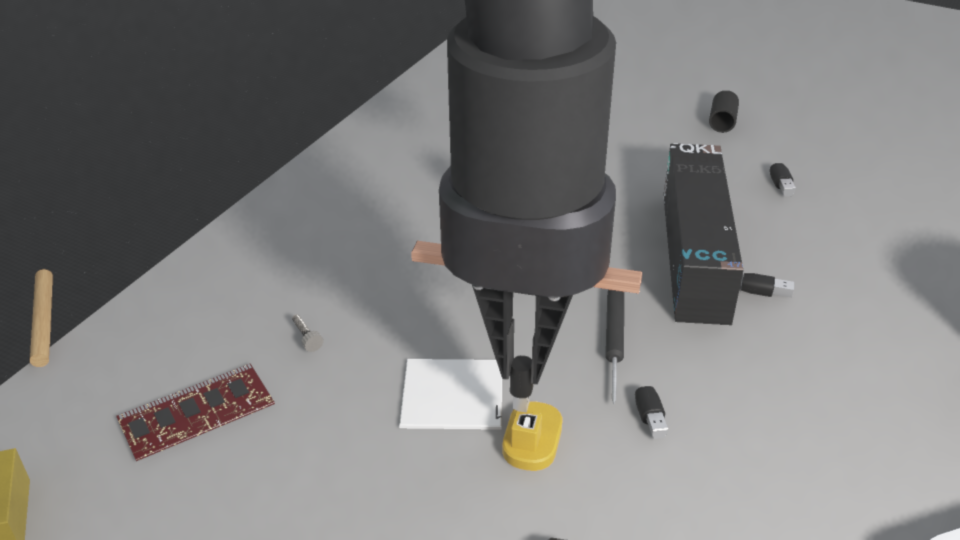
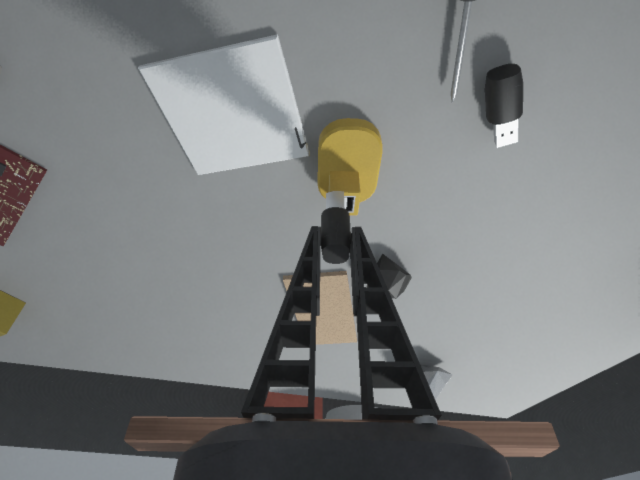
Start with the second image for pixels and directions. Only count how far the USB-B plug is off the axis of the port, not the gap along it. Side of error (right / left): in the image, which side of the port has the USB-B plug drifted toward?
Left

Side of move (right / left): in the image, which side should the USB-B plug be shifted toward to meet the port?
Right

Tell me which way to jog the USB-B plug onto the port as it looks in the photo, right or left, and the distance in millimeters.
Right, 4 millimeters

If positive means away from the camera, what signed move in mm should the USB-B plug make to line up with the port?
+7 mm
